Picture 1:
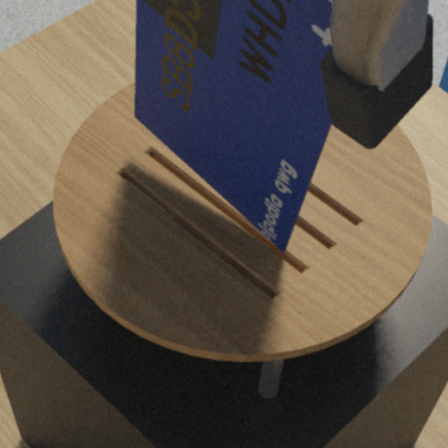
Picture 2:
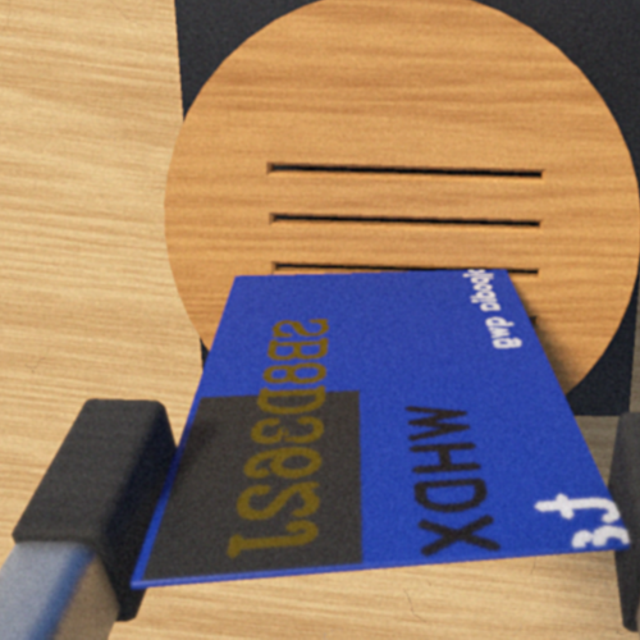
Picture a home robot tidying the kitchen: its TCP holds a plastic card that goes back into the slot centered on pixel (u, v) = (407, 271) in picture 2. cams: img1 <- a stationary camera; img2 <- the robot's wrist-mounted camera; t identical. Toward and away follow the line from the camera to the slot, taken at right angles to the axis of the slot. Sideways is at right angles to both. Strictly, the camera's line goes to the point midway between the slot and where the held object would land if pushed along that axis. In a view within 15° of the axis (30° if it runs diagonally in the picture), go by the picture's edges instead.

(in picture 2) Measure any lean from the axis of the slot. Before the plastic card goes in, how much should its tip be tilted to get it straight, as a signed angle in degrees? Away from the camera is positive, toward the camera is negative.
+2°

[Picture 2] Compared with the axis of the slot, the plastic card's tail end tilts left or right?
Right

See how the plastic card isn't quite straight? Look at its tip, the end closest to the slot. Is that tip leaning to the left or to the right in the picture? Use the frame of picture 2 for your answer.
Left

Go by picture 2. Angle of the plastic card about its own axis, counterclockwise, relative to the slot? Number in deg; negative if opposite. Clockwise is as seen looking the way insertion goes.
0

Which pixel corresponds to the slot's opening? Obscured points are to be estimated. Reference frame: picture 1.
(223, 207)

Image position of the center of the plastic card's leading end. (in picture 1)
(207, 182)

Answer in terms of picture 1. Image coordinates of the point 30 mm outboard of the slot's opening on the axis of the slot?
(229, 126)

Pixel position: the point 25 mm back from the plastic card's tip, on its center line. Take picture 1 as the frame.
(216, 128)

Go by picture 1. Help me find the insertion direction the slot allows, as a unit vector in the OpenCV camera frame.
[0.04, 0.52, 0.85]

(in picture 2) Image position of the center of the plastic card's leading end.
(374, 274)

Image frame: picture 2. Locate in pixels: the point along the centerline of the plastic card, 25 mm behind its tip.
(377, 326)

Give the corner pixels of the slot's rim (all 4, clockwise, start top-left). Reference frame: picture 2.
(277, 264), (535, 270), (535, 278), (278, 272)

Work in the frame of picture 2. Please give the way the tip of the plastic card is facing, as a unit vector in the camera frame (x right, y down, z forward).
[-0.16, -0.37, 0.92]

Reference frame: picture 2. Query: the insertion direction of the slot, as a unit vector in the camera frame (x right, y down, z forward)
[-0.01, -0.28, 0.96]

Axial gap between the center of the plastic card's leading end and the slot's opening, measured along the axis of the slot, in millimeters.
4 mm

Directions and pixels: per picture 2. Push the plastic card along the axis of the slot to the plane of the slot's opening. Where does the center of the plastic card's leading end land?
(377, 268)

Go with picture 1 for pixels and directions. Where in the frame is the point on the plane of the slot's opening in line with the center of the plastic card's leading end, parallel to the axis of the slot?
(207, 193)

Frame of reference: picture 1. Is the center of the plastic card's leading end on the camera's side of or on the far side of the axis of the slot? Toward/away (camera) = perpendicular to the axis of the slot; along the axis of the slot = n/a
Far side

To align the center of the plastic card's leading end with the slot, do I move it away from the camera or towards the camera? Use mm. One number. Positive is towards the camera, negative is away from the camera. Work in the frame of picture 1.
5
